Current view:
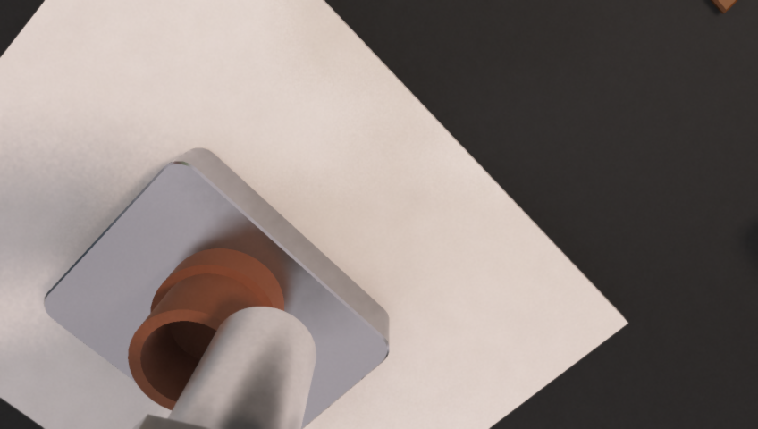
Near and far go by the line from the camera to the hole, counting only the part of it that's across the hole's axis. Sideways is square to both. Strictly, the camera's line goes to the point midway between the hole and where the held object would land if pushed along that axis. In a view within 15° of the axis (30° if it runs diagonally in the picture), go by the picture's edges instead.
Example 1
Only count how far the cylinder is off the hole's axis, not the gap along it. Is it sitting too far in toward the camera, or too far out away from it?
Too far in toward the camera

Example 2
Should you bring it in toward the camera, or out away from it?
Out away from it

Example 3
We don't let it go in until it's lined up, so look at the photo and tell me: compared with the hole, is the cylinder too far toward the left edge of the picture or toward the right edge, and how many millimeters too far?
Toward the right edge, 11.3 mm

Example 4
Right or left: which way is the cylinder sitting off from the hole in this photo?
right
